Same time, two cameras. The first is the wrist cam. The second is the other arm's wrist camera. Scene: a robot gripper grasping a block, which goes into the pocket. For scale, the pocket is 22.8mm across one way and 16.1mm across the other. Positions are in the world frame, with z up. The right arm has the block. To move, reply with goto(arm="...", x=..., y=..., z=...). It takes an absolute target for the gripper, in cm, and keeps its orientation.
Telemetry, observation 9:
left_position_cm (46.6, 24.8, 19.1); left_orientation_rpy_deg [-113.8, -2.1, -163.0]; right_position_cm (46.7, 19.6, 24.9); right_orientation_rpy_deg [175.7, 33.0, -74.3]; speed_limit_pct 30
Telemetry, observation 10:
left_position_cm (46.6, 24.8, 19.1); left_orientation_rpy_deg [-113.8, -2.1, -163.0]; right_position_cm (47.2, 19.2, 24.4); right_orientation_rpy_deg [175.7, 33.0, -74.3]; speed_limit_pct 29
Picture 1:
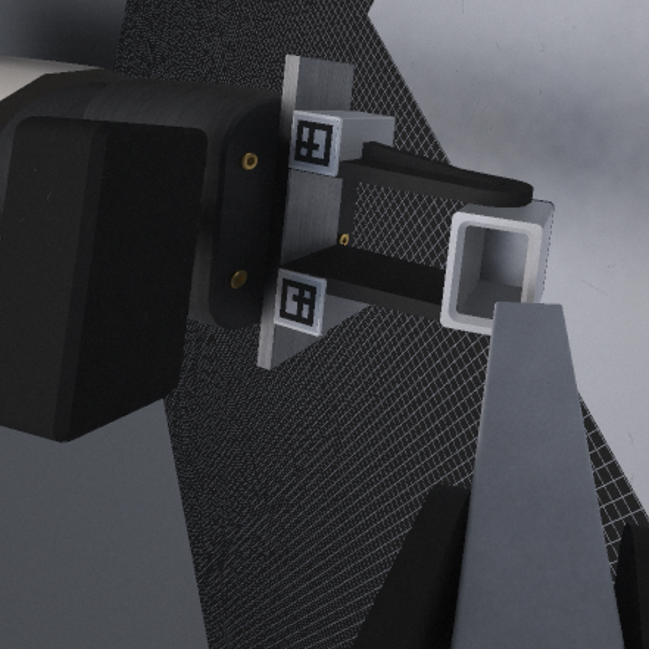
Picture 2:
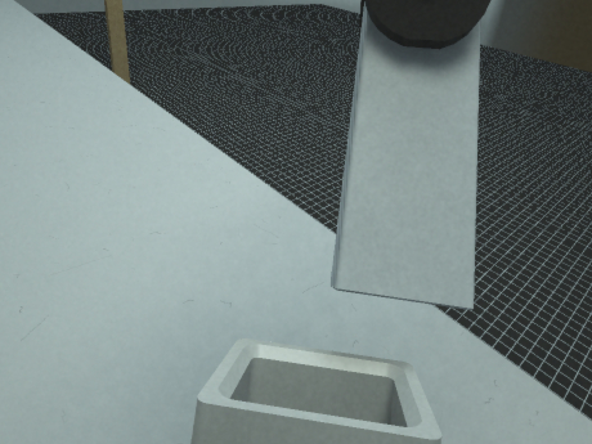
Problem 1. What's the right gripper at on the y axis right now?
19.2
